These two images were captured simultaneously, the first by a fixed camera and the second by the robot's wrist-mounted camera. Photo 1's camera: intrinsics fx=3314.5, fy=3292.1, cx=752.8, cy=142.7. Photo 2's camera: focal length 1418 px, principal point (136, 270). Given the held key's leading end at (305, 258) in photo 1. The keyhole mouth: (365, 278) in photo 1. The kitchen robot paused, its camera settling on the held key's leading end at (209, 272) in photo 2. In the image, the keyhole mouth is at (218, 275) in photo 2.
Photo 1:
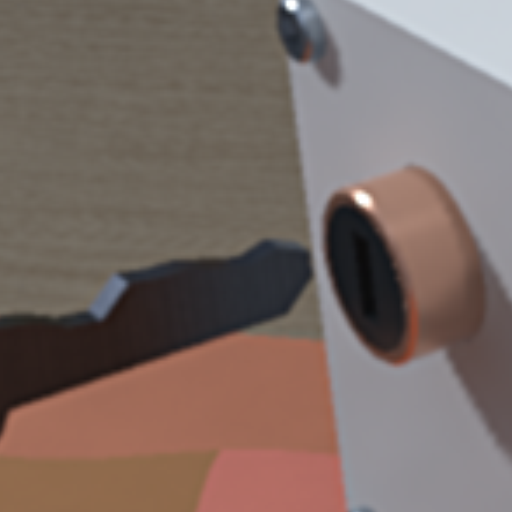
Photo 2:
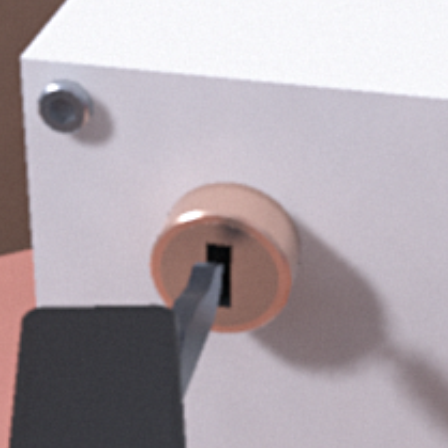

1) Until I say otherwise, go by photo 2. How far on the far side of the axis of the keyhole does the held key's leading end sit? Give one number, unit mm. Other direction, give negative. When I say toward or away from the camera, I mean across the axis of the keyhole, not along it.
-3.9
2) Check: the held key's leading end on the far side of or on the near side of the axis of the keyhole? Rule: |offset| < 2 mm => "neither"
Near side
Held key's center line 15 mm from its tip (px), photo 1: (153, 309)
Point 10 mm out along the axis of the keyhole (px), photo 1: (268, 312)
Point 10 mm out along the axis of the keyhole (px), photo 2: (200, 321)
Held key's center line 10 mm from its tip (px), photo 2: (189, 320)
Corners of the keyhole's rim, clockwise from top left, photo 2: (206, 242), (232, 245), (231, 308), (205, 304)
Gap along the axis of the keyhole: 5.8 mm
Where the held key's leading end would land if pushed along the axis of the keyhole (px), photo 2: (220, 246)
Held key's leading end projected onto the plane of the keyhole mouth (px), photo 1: (361, 239)
